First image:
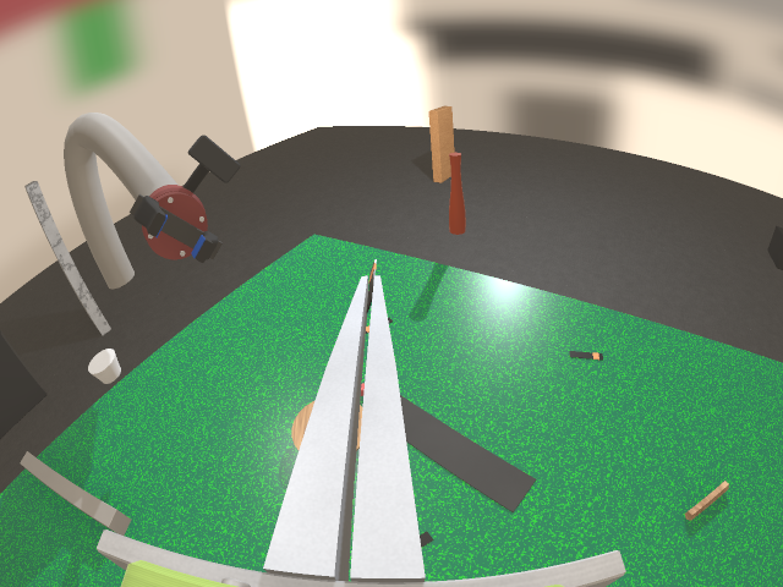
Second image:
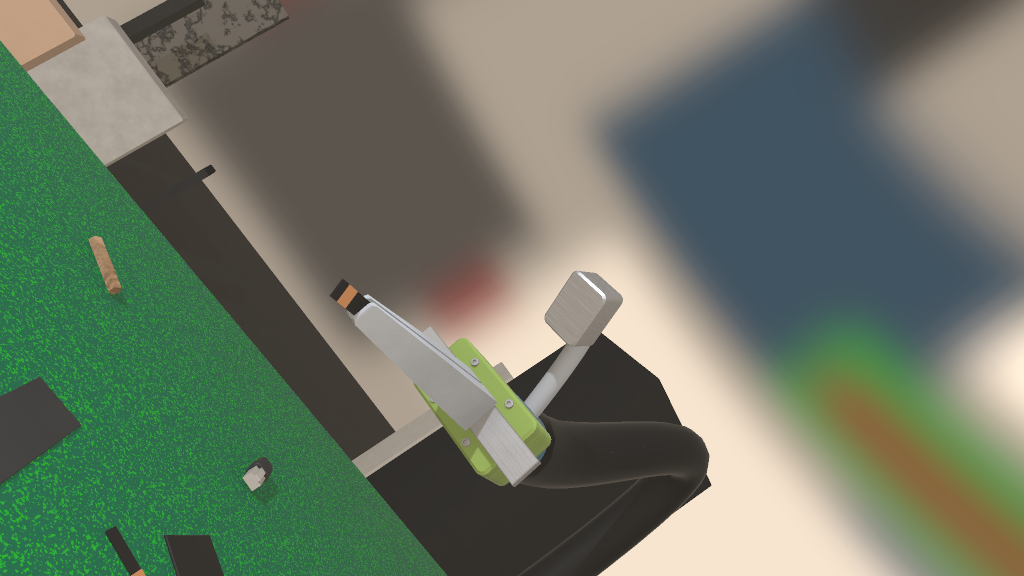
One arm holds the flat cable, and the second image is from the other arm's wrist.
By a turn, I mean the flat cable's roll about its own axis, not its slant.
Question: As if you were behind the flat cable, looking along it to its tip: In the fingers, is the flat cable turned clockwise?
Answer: Yes
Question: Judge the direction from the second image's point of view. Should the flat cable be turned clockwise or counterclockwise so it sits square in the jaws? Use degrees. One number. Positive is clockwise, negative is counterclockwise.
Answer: 18
